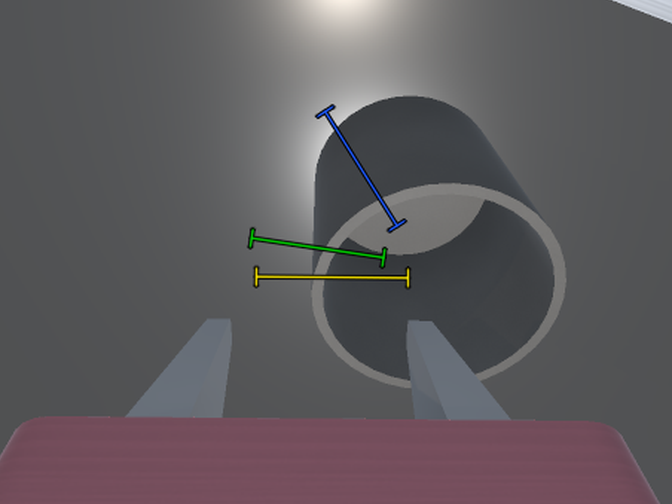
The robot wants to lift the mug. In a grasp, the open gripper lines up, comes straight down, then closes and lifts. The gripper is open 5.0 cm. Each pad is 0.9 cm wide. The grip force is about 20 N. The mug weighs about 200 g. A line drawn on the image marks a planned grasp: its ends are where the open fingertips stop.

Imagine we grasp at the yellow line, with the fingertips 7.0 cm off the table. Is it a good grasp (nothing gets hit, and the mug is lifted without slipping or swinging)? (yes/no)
yes
